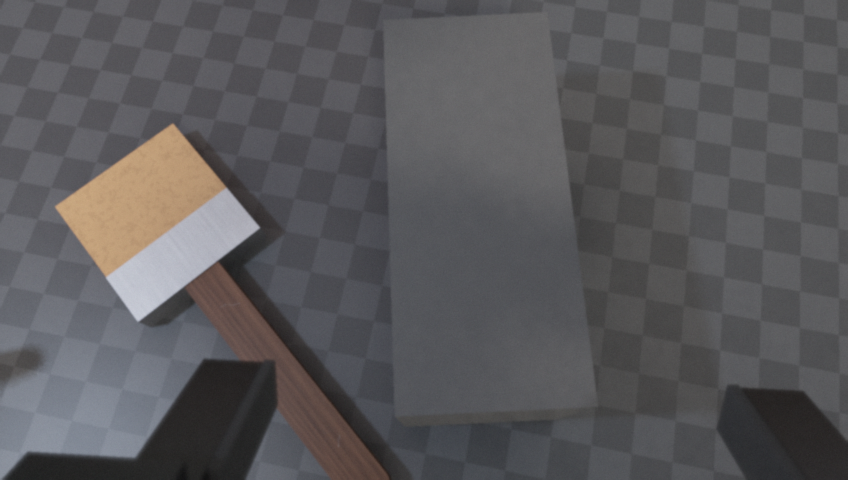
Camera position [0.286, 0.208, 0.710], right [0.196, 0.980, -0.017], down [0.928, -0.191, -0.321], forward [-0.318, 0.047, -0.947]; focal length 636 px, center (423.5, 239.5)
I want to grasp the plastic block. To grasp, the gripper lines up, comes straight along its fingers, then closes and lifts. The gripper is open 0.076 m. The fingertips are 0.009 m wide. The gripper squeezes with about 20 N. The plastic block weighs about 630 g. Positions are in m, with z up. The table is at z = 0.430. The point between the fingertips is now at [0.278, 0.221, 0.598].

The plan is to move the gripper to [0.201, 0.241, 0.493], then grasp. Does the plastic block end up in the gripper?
Yes.

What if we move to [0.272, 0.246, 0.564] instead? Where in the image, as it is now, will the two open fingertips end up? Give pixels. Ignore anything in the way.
[417, 348] and [754, 365]

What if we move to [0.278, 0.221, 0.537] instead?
[331, 407] and [621, 423]

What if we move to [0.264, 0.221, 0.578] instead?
[291, 327] and [656, 346]

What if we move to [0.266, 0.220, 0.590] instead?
[276, 326] and [680, 347]

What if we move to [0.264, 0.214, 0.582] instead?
[253, 329] and [629, 349]

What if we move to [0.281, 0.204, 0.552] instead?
[253, 428] and [572, 446]
